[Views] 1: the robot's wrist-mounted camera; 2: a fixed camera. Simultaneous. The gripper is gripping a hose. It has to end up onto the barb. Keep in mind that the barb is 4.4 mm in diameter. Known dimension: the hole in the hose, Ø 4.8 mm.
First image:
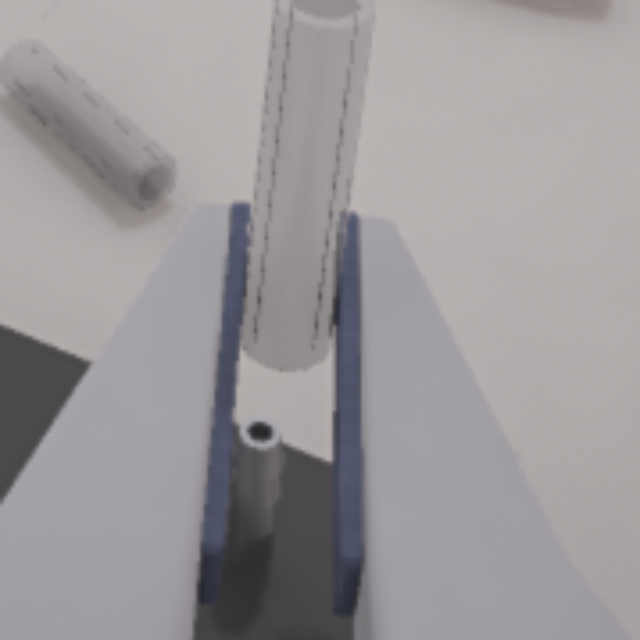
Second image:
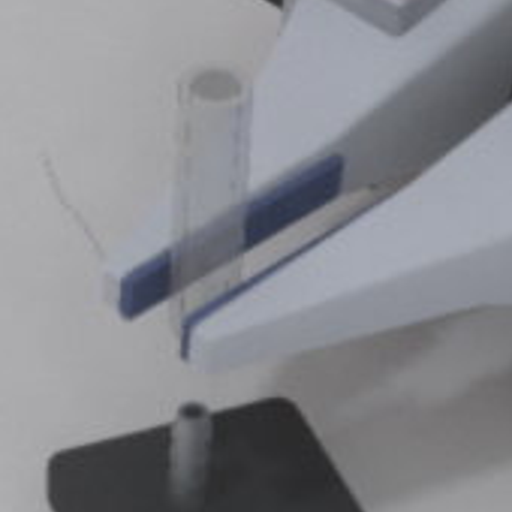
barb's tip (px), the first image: (260,432)
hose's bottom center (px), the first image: (284,341)
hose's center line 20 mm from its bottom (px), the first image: (310,123)
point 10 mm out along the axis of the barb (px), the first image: (270,336)
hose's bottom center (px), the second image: (203,323)
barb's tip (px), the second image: (193,412)
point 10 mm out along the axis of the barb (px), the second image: (199,341)
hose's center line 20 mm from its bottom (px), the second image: (211,169)
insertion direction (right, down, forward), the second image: [0.01, 0.61, 0.79]
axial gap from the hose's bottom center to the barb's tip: 1.10 cm
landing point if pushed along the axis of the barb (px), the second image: (196,400)
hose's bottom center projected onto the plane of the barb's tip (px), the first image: (272,447)

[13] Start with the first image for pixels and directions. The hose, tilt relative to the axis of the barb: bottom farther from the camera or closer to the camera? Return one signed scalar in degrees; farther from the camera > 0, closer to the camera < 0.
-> -1.9

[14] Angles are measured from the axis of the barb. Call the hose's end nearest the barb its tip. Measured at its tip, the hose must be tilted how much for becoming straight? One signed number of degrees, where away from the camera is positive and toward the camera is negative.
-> +1.9°

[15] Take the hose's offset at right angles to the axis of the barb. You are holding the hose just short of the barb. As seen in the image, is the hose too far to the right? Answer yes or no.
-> Yes

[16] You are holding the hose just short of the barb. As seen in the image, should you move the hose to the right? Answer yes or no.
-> No

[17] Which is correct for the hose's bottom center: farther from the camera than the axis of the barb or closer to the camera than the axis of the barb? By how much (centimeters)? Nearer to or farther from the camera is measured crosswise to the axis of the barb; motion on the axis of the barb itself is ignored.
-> 0.14 cm closer

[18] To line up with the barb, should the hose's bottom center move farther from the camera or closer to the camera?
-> farther

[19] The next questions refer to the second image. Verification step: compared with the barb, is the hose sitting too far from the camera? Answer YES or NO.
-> YES

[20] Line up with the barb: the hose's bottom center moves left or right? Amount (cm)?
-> 0.02 cm left

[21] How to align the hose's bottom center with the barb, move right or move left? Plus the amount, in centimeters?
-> 0.02 cm left

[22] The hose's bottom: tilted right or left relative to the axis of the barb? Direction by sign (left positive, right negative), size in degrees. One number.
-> -1.7

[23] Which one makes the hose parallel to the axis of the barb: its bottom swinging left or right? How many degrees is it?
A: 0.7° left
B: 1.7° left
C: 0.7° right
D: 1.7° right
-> B
